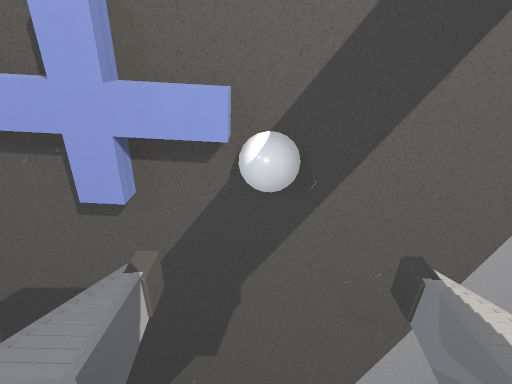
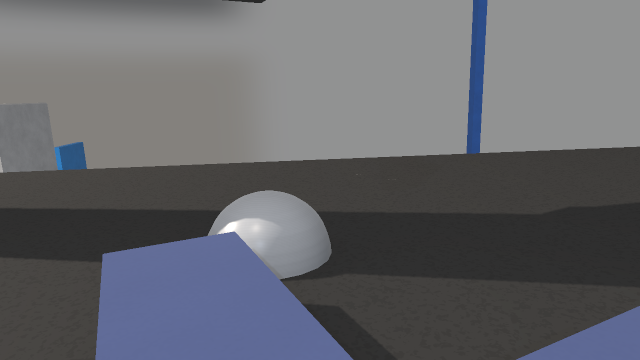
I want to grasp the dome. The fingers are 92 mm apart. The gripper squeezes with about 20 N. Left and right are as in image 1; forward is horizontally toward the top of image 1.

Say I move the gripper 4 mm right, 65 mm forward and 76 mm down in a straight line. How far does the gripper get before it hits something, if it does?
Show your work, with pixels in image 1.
Path of the gripper's tip: (278, 272) to (280, 79)
Height above the table: 88 mm to 12 mm
After 92 mm, a finger hits the cross-shaped plastic piece at (192, 87).
Answer: About 92 mm
